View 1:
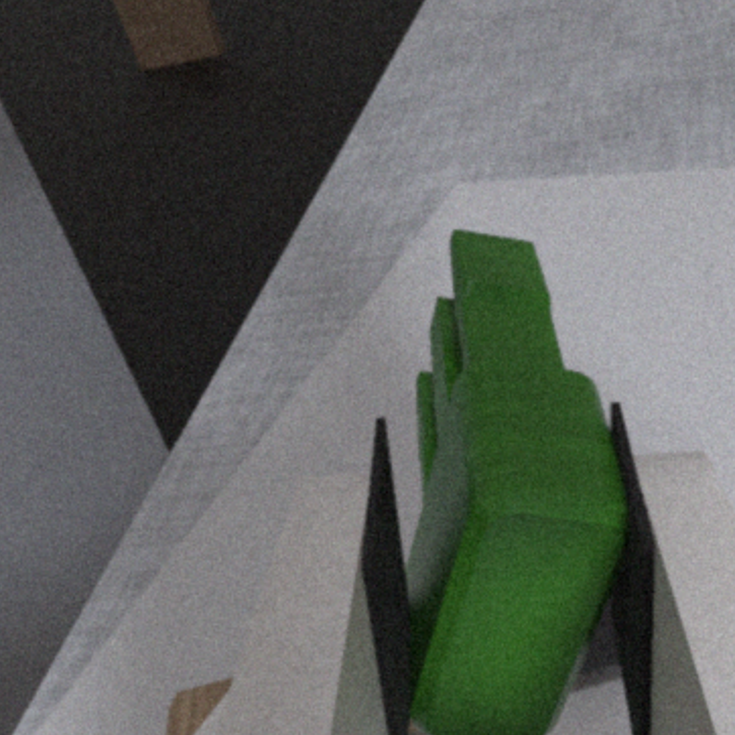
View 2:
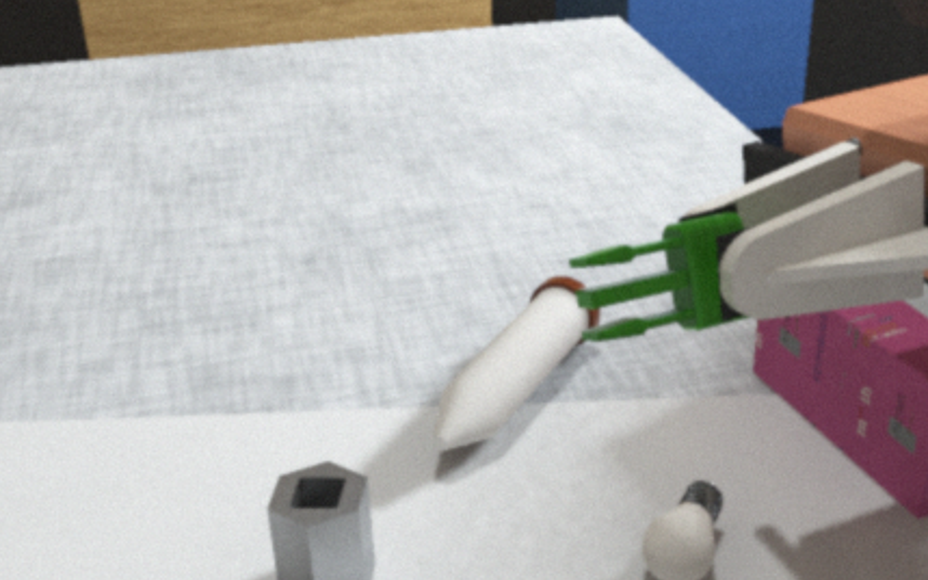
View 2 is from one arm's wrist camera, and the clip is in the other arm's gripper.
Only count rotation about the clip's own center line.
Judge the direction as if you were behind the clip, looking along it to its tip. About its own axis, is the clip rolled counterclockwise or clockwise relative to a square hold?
Clockwise
